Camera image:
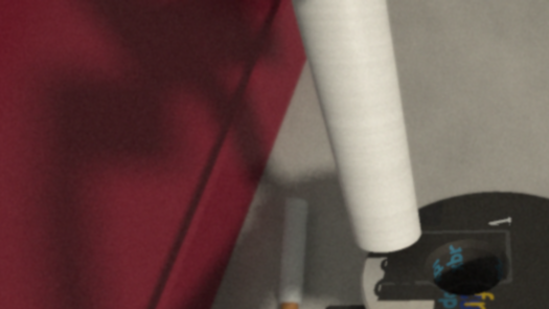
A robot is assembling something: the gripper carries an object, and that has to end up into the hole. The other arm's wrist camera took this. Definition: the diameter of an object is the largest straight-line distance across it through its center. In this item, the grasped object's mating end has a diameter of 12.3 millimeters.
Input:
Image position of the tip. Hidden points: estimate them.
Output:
(388, 235)
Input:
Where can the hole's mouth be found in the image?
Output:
(467, 265)
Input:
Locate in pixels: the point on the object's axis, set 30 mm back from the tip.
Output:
(350, 51)
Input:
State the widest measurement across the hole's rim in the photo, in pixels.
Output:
73 px
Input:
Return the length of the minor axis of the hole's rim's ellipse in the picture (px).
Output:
48 px
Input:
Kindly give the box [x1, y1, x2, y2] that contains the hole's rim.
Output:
[430, 243, 503, 291]
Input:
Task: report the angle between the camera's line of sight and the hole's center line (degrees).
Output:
50°
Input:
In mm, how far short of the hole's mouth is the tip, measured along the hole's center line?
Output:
3.2 mm
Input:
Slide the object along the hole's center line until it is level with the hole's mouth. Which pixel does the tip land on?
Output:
(391, 248)
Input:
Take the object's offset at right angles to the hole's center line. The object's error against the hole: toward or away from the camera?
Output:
Away
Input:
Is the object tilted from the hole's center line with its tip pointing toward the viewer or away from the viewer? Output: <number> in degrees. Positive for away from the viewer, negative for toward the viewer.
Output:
-8
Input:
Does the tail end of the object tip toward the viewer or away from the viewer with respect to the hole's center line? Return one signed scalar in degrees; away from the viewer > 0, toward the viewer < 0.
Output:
8
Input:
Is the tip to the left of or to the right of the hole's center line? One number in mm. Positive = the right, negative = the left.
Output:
-13.6
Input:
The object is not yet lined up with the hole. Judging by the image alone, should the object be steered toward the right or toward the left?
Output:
Toward the right
